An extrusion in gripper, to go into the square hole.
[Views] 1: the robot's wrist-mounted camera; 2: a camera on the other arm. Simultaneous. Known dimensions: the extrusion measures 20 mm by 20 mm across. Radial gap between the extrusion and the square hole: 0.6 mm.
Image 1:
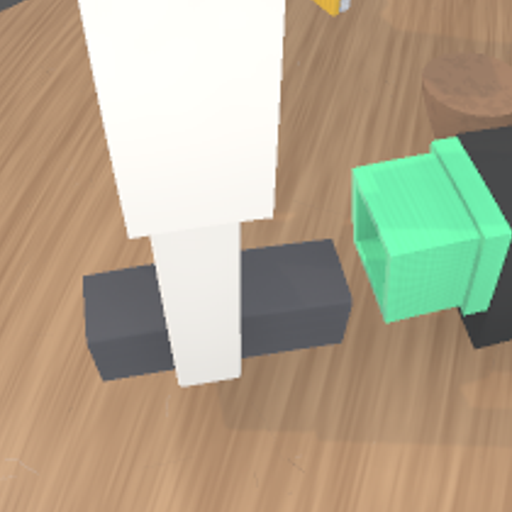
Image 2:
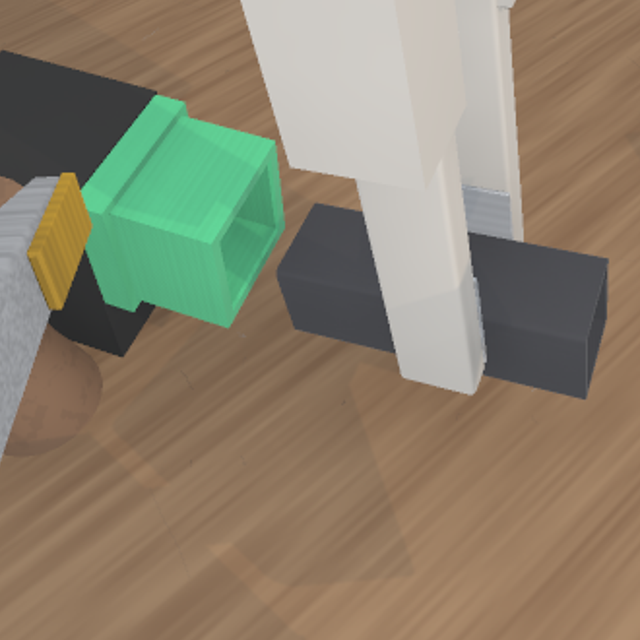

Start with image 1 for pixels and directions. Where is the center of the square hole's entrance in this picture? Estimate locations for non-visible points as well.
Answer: x=369, y=247
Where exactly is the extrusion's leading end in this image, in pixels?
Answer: x=336, y=291
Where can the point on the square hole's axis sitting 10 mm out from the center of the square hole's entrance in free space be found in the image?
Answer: x=330, y=256
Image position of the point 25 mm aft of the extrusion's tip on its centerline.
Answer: x=238, y=305
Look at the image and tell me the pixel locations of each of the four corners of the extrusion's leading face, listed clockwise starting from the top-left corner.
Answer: x=331, y=236, x=353, y=301, x=341, y=345, x=322, y=283
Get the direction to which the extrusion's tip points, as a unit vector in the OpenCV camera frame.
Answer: [0.98, -0.17, 0.08]
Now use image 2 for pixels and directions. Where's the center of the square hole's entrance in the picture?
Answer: x=252, y=234
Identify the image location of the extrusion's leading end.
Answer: x=306, y=266
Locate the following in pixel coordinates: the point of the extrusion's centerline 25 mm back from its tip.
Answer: x=417, y=290
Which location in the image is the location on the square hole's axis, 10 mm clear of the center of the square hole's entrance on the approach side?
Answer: x=297, y=248
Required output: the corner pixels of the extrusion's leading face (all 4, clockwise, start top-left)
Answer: x=316, y=199, x=333, y=260, x=295, y=332, x=274, y=272
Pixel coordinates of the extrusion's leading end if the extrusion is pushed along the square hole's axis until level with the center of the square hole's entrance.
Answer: x=264, y=253
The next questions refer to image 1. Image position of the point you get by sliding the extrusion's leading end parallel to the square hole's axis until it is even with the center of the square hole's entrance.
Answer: x=373, y=282
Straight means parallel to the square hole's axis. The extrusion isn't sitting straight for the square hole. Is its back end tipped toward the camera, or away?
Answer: Toward
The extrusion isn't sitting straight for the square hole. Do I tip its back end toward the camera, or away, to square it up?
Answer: Away
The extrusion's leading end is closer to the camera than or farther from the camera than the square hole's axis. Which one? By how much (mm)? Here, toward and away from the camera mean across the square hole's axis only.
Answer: 6.7 mm farther
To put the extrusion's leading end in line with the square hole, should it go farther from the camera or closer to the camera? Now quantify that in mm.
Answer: 6.7 mm closer
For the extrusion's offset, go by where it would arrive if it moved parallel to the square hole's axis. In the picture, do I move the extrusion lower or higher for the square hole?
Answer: Move it higher in the picture.
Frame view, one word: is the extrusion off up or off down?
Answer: down
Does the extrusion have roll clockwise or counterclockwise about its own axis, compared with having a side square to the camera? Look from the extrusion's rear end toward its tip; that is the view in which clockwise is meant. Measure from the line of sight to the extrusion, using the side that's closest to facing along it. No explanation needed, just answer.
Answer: Counterclockwise
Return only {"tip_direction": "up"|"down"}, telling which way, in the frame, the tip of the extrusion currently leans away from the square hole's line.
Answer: {"tip_direction": "down"}
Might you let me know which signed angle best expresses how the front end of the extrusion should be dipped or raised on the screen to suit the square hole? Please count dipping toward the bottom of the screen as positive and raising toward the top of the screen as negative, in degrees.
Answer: -6°
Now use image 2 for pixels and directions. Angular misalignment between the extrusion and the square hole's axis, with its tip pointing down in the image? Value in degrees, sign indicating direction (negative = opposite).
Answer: 4
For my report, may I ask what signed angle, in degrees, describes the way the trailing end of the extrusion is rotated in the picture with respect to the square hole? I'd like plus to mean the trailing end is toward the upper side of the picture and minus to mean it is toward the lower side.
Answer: +4°
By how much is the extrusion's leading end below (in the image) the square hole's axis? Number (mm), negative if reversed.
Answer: 2.9
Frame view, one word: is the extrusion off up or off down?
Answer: down
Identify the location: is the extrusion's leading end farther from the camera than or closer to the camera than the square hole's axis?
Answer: Farther
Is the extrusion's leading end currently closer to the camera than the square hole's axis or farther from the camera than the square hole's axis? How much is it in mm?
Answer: 10.6 mm farther
